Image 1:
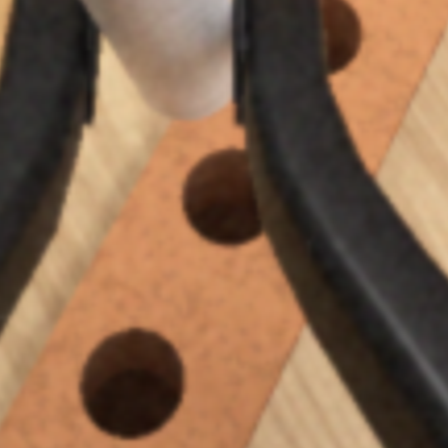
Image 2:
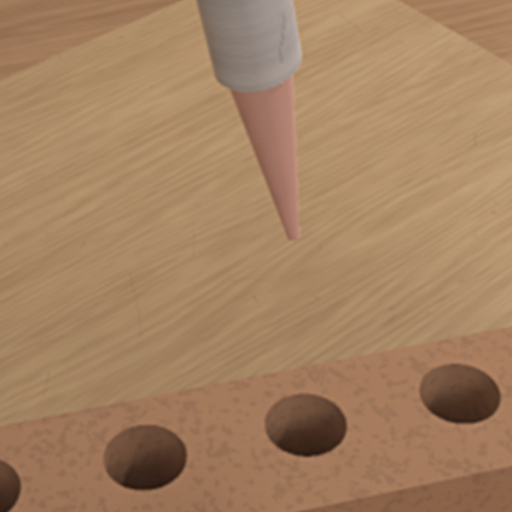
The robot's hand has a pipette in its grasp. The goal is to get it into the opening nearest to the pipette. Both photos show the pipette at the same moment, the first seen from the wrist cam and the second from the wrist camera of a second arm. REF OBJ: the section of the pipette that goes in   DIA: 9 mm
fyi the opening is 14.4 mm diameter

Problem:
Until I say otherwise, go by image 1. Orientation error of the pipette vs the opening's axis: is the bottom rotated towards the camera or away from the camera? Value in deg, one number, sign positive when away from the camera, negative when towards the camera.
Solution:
10
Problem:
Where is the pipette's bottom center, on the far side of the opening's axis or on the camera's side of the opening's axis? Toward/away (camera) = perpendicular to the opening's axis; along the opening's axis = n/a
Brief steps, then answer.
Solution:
Image 1: bottom at (205, 110), opening at (230, 196)
Image 2: bottom at (293, 236), opening at (305, 424)
Let g be the gap along the axis, d the offset away from image 1's camera, and s the offset to the right in image 1
s ≈ -4.9 mm
In image 1 it looks 9.8 mm out along the axis: 0.27 g + 0.96 d + 0.04 s = 9.8
In image 2 it looks 28.0 mm out along the axis: 0.64 g + 0.5 d - 0.58 s = 28.0
Solving: g = 40.0 mm, d = -0.8 mm
Answer: camera's side
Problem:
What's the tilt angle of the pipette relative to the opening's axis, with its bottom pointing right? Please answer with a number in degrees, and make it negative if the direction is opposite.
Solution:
4
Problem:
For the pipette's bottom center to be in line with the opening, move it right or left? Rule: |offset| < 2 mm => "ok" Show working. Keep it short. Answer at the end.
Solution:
Bottom at (205, 110), opening at (230, 196)
Gap along the axis ≈ 40.0 mm
Pushed straight in, it lands at (196, 198)
Its miss has a component of 33.3 px left
Scale that way ≈ 6.87 px/mm
Offset = 33.3 / 6.87 = 4.8 mm
Answer: right
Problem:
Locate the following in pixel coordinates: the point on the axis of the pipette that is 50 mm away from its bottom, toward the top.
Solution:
(174, 31)
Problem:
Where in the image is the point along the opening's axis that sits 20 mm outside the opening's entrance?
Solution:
(237, 155)
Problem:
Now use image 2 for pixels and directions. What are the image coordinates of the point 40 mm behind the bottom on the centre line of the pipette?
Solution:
(245, 6)
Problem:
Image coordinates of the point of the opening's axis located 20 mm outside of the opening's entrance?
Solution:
(311, 345)
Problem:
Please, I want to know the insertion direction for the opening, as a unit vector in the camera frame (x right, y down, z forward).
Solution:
[0.02, 0.66, 0.75]
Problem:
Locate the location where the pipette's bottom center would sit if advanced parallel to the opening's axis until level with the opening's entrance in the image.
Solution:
(285, 409)
